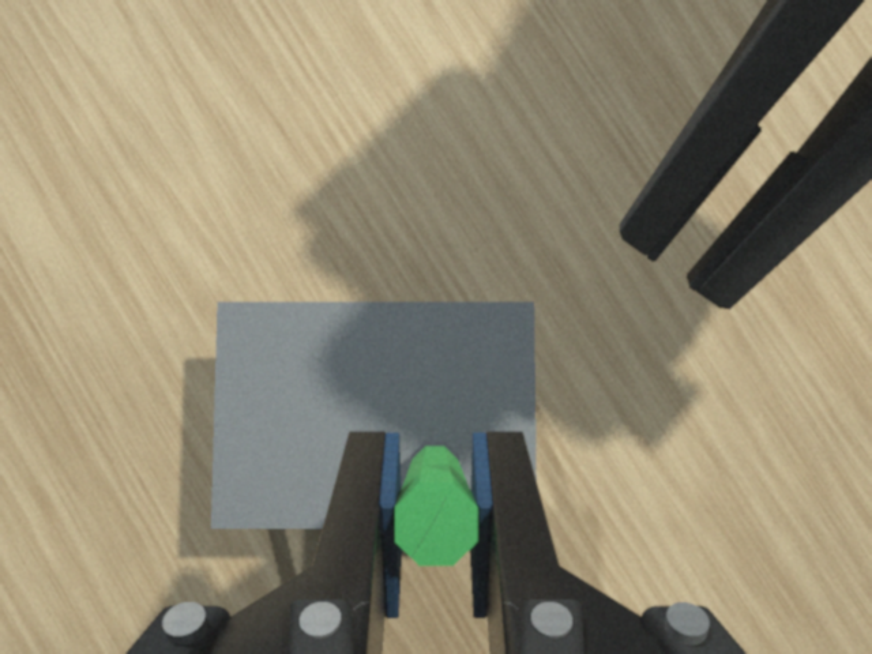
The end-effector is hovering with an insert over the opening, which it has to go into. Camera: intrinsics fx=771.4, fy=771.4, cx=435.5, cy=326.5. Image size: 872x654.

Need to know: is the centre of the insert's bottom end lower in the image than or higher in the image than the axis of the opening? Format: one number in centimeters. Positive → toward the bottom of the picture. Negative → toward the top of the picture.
0.02
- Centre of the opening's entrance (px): (435, 465)
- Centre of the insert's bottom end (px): (435, 469)
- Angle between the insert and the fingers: 36°
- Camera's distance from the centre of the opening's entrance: 19.8 cm

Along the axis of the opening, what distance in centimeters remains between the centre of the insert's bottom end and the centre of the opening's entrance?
Can't tell exactly when looking along the axis: probably 0.30 to 2.40 cm. A look from the side would settle it.
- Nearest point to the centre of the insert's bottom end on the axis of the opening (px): (435, 468)
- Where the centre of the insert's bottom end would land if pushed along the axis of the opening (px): (435, 466)
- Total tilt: 0°
